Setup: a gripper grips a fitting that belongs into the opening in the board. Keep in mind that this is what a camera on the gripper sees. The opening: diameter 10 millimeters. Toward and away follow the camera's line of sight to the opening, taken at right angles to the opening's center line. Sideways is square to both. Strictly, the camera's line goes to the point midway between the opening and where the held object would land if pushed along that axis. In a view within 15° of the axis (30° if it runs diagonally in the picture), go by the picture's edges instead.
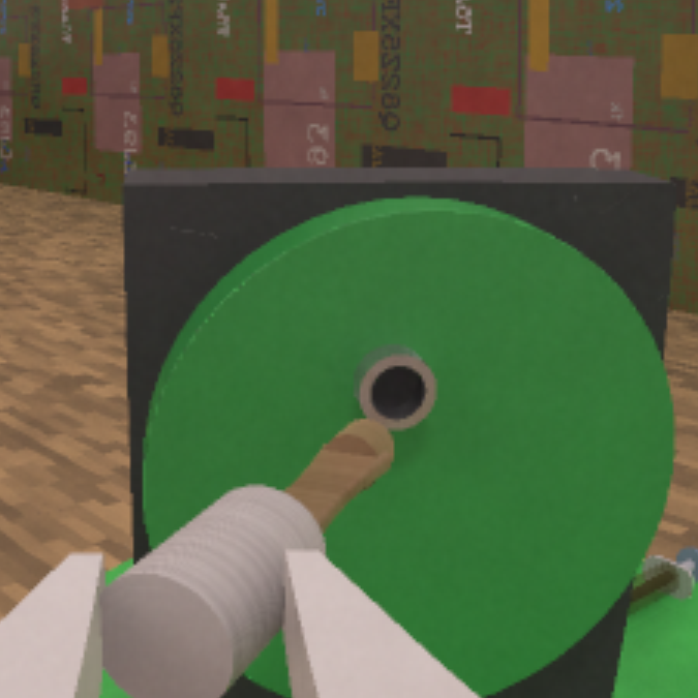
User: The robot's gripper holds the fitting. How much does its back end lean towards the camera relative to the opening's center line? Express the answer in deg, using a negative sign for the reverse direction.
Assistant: +17

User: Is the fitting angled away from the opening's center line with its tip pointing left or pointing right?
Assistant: right

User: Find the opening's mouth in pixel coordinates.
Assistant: (398,392)

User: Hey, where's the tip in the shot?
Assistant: (367,446)

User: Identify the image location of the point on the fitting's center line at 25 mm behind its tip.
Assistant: (314,499)

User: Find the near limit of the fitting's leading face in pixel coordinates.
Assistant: (356,421)

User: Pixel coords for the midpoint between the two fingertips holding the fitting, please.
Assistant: (194,590)

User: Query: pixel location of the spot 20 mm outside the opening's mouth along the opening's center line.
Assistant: (422,430)

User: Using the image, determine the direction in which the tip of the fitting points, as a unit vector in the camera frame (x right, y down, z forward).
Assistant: [0.45, -0.16, 0.88]

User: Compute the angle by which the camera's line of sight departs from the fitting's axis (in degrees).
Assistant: 25

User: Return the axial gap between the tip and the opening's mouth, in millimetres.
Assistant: 26.0

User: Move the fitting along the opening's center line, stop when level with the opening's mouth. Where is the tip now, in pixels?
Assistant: (343,395)

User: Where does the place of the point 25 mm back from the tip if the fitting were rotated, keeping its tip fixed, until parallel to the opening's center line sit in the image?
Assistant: (398,510)
